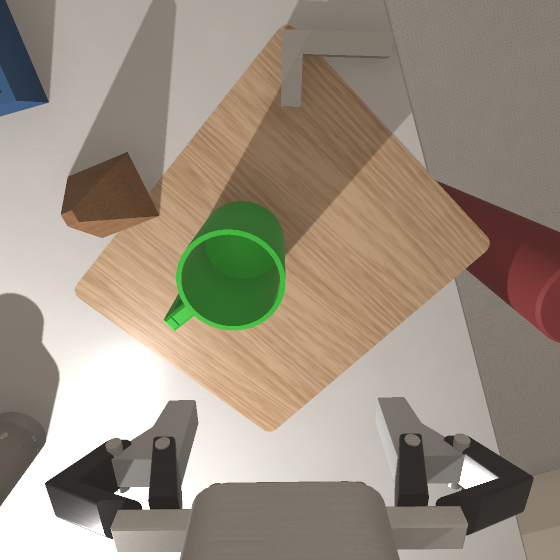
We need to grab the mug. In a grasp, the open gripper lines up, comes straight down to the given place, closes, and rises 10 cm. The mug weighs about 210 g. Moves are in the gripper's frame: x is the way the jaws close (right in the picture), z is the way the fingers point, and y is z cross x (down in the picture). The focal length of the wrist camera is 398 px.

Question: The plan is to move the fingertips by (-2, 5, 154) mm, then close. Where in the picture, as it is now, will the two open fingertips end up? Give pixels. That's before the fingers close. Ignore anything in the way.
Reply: (236, 273) and (327, 271)

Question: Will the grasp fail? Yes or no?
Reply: No

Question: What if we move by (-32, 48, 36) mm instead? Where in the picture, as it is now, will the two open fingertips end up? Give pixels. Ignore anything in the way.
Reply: (157, 441) and (289, 439)

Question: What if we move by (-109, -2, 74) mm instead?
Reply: (23, 318) and (145, 316)

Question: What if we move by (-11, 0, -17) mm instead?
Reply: (154, 447) and (354, 444)

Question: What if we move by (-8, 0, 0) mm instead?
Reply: (176, 412) and (355, 410)

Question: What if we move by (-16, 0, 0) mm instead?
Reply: (154, 413) and (333, 410)

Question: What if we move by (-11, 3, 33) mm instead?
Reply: (187, 368) and (334, 366)

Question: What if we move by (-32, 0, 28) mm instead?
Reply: (137, 368) and (288, 366)

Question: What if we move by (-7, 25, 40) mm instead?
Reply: (204, 396) and (340, 394)
